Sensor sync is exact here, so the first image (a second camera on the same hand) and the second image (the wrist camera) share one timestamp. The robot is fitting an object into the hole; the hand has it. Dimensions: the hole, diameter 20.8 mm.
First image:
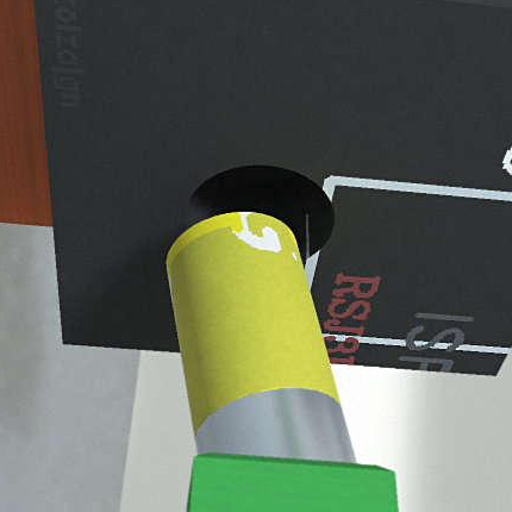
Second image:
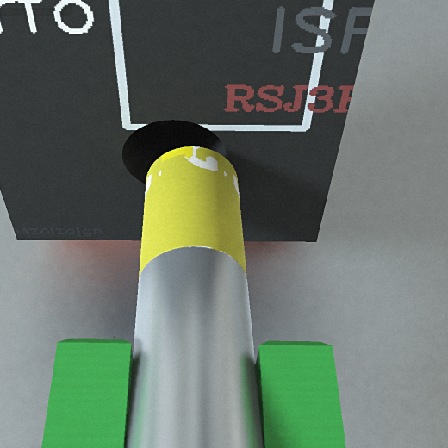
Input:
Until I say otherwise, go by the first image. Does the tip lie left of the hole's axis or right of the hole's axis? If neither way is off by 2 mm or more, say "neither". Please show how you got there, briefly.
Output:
Tip at (231, 255), hole at (259, 220)
Gap along the axis ≈ 3.7 mm
Pushed straight in, it lands at (232, 236)
Its miss has a component of 26.9 px left
Scale that way ≈ 7.15 px/mm
Offset = 26.9 / 7.15 = 3.8 mm
So: left
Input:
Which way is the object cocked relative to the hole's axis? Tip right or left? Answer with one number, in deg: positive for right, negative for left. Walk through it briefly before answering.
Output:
Tip at (231, 255)
30 mm back along its center line: (273, 444)
If it were straight, that would be at (223, 443)
The difference has a component of 49.5 px right
At about 8.4 px/mm, that's 49.5 / 8.4 = 5.9 mm
Its back end leans asin(5.9 / 30) = 11° that way, so its tip points left
So: -11
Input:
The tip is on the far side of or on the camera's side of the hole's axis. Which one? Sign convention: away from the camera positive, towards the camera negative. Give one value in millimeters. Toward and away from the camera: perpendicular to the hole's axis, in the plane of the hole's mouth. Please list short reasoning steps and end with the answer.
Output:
The first image: tip at (231, 255), hole at (259, 220)
The second image: tip at (191, 182), hole at (174, 157)
Let g be the gap along the axis, d the offset away from the first image's camera, and s the offset to the right in the first image
s ≈ -3.8 mm
In the first image it looks 4.8 mm out along the axis: 0.72 g + 0.7 d + 0.01 s = 4.8
In the second image it looks 3.7 mm across the axis (right is positive): 0.99 d - 0.12 s = 3.7
Solving: g = 3.5 mm, d = 3.3 mm
So: +3.3
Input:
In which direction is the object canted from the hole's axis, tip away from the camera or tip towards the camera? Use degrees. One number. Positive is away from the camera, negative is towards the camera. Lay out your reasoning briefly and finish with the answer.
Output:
If it were straight, the object would be seen about 48° from end-on
It's seen about 50° from end-on
Its back end leans 50 - 48 = 2° away from the camera, so its tip points towards the camera
So: -2
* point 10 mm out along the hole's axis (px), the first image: (259, 275)
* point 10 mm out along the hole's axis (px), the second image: (172, 196)
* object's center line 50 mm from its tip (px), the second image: (194, 400)
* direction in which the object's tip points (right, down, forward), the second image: [-0.01, -0.63, 0.78]
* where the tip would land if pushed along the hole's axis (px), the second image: (192, 169)
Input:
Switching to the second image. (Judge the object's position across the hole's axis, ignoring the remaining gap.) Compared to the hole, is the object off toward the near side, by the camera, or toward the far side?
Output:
Toward the far side, 3.4 mm.
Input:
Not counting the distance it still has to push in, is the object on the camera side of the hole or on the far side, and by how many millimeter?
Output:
On the far side, 3.4 mm.
